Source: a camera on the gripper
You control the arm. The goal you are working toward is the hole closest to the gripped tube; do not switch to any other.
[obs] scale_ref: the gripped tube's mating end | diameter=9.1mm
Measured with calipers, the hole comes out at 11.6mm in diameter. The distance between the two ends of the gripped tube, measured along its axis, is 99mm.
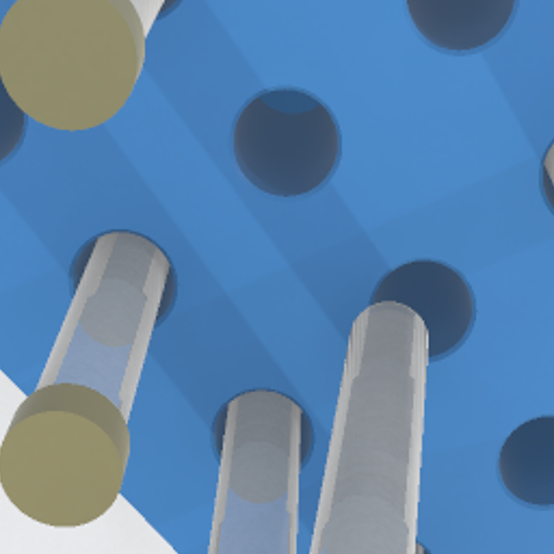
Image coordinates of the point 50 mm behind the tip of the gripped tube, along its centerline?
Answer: [367, 513]
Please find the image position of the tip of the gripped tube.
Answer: [389, 337]
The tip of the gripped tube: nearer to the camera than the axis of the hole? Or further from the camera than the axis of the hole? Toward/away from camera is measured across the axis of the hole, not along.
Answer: further
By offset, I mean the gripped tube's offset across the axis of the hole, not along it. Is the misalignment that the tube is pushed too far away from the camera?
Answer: Yes
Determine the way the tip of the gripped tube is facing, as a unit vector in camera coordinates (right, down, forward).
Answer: [0.07, -0.50, 0.86]
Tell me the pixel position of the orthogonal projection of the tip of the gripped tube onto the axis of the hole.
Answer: [422, 312]
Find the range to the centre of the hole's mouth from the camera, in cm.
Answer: 20.8 cm
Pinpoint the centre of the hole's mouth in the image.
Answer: [422, 311]
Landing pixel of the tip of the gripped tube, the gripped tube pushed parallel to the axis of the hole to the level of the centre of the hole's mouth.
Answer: [389, 336]
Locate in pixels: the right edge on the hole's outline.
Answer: [472, 304]
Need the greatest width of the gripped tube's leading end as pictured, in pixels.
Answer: 70 px
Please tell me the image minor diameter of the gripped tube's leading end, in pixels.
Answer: 68 px
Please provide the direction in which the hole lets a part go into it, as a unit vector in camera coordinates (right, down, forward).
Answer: [0.00, -0.50, 0.86]
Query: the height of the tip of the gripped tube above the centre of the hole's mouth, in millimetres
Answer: 0 mm
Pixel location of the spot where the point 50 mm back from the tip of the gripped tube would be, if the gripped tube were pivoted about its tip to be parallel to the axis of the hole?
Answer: [405, 513]
